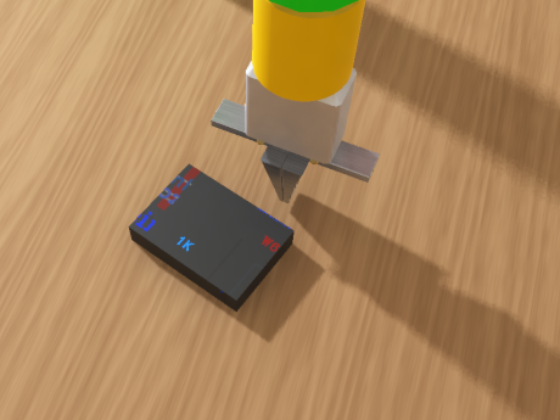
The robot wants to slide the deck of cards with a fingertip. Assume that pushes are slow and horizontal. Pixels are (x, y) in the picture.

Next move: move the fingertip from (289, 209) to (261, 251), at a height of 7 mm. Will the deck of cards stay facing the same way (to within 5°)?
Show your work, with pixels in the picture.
In the picture, it goes mostly down.
The center of mass is at (211, 235).
The push's line passes right of the center of mass.
Pushing down, right of the center of mass, turns it clockwise.
Answer: No.
